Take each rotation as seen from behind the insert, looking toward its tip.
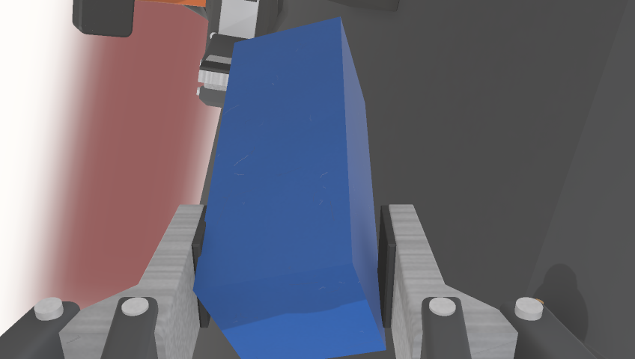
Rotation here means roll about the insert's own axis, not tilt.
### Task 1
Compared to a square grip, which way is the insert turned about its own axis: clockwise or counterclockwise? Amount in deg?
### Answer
15.6° counterclockwise
